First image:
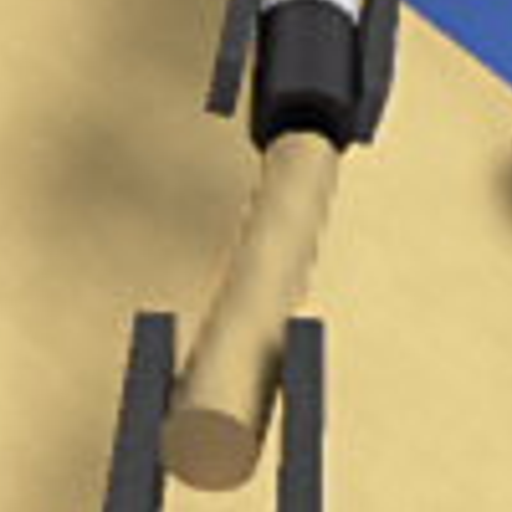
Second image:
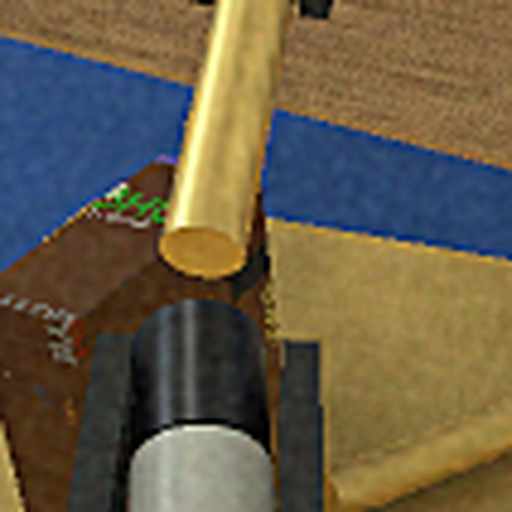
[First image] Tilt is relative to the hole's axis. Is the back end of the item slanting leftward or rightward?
It slants leftward.

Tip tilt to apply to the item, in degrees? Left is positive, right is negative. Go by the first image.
+7°

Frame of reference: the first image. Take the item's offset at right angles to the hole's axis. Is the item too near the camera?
Yes

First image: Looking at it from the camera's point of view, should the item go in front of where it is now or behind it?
behind

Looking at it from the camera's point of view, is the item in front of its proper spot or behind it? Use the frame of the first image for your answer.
front

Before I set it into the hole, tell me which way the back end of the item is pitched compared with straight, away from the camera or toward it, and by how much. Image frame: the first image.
Toward the camera by 19°

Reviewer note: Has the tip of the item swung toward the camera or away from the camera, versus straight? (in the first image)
The tip has swung 19° away from the camera.
